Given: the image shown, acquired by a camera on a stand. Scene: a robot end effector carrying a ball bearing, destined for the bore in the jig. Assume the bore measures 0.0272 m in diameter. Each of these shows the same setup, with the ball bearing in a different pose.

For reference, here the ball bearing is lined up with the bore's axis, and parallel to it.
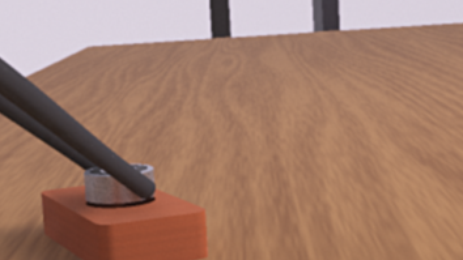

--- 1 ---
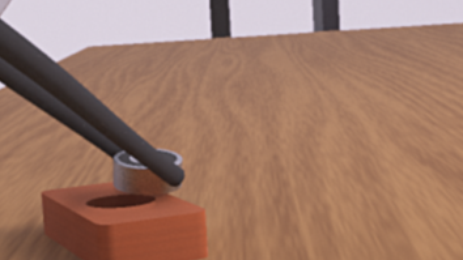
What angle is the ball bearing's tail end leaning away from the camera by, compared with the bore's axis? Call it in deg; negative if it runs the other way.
-8.8
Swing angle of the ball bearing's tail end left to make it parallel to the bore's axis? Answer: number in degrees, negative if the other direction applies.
+4.0
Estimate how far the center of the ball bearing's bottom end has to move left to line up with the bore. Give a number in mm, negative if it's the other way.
+11

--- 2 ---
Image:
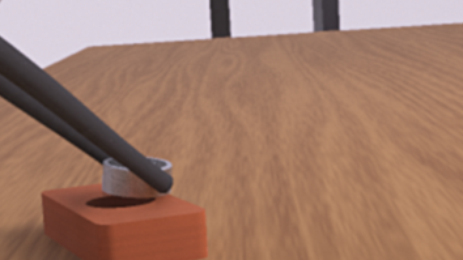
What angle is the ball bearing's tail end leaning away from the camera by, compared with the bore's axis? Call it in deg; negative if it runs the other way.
-2.8
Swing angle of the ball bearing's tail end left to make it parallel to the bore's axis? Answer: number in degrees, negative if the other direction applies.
+6.0
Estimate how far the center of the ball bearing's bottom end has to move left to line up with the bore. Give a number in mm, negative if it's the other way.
+6

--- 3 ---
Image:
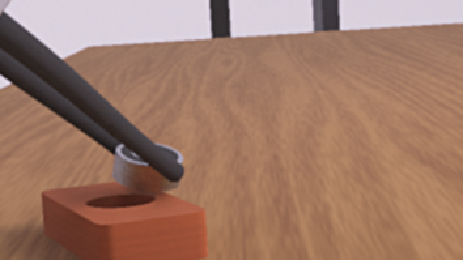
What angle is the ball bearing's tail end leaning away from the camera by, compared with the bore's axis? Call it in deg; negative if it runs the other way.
-12.2
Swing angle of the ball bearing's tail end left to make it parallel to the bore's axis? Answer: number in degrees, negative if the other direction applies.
+10.5
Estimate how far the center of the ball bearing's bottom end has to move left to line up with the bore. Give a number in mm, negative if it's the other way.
+11

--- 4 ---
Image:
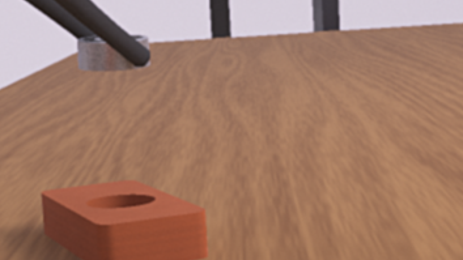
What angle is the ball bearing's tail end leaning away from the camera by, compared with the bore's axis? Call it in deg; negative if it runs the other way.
-3.5
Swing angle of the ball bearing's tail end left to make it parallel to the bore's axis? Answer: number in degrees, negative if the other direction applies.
+1.4
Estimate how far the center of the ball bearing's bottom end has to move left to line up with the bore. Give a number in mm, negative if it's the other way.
+1
